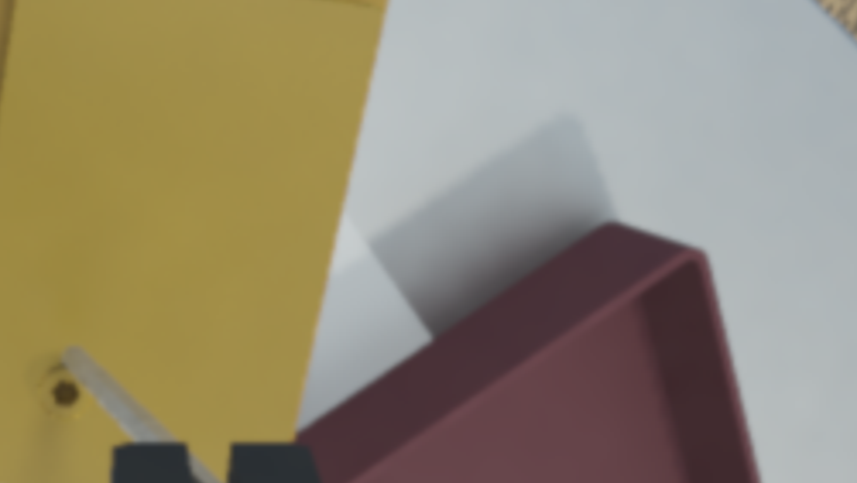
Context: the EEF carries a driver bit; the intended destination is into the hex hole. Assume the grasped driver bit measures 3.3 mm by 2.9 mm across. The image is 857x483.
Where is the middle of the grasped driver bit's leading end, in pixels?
(73, 356)
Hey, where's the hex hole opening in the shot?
(65, 393)
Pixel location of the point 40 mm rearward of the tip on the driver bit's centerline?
(136, 420)
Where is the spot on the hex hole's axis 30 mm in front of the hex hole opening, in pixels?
(75, 471)
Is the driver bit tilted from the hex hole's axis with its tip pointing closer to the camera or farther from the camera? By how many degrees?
farther, 5.2°
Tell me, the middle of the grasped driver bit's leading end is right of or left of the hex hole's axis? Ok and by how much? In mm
right, 1.7 mm
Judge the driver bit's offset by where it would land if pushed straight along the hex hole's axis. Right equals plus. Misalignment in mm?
1.7 mm
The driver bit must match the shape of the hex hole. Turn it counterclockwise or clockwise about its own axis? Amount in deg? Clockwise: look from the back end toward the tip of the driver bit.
Hard to tell from this view: probably between 13.0° clockwise and 22.0° counterclockwise. A closer look or another angle would help.
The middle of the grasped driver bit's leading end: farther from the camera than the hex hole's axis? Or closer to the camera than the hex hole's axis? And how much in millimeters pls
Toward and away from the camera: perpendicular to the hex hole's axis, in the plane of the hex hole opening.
closer, 6.5 mm
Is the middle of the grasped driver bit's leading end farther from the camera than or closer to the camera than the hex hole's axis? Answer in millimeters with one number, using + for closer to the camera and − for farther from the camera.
6.5
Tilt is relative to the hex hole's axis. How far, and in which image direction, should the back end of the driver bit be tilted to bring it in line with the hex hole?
8.0° to the left
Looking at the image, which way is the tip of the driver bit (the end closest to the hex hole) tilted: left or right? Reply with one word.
left
